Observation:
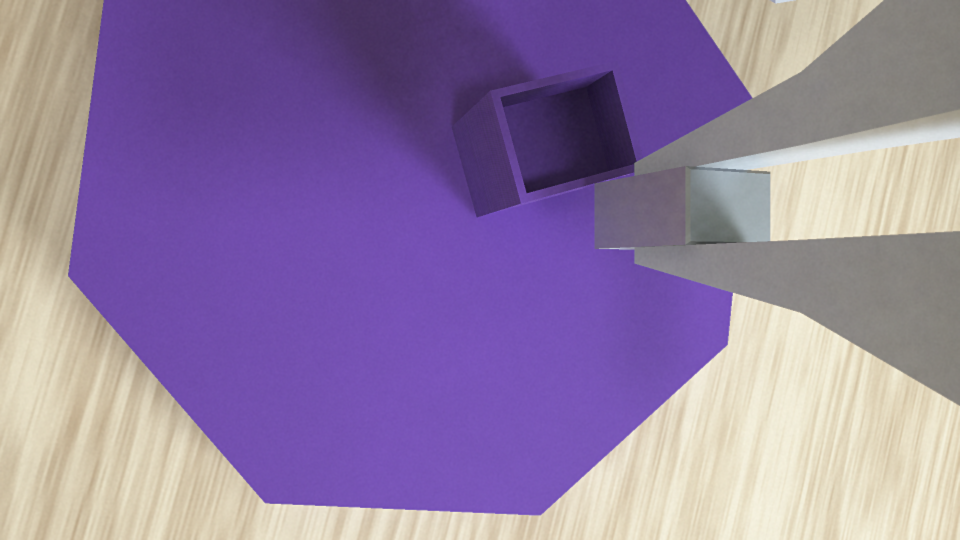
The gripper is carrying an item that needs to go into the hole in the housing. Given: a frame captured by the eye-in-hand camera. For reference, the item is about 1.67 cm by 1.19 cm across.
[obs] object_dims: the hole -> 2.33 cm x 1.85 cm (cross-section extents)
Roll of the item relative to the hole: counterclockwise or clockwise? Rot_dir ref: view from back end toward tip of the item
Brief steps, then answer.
Across its tip, its midline runs from (631, 246) to (631, 188)
Matched to the hole, that would run from (638, 245) to (624, 189)
So it's rolled about 16° clockwise
Answer: Clockwise

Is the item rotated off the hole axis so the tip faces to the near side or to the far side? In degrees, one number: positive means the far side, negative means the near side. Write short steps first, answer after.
If it were straight, the item would be seen about 25° from end-on
It's seen about 34° from end-on
Its back end leans 34 - 25 = 9° to the far side, so its tip points to the near side
Answer: -9

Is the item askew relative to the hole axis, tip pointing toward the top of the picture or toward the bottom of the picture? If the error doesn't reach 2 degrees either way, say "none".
Up

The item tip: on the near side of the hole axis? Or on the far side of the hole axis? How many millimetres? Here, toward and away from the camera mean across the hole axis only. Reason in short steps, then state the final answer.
Tip at (631, 217), hole at (570, 130)
Gap along the axis ≈ 4.8 mm
Pushed straight in, it lands at (620, 219)
Its miss has a component of 21.4 px to the far side
Scale that way ≈ 4.88 px/mm
Offset = 21.4 / 4.88 = 4.4 mm
Answer: 4.4 mm to the far side

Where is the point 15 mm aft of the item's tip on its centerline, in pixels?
(682, 212)

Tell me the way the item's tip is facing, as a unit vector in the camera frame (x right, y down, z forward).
[-0.39, 0.00, 0.92]

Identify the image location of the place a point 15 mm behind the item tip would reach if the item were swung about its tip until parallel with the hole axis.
(669, 211)

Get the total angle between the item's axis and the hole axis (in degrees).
10
